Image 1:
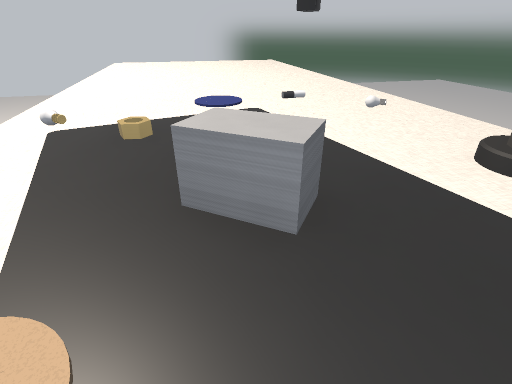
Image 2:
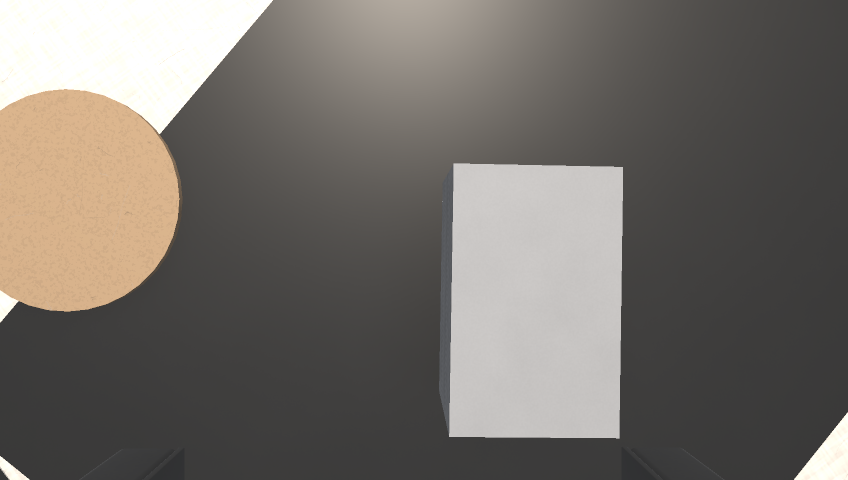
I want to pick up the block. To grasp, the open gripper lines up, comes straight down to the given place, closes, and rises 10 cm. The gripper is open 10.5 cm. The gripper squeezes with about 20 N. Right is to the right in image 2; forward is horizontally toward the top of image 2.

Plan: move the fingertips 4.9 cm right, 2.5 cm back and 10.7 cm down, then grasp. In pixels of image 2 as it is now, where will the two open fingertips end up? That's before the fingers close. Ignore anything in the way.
[397, 430] and [643, 430]

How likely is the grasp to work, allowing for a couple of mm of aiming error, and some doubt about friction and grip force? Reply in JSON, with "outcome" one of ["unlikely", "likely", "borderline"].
{"outcome": "borderline"}

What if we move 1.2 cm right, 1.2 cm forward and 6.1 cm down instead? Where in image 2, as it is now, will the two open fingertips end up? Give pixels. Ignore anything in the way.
[288, 367] and [592, 368]

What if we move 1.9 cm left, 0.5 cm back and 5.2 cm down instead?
[187, 425] and [508, 425]

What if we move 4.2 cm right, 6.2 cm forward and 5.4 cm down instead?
[374, 221] and [686, 224]
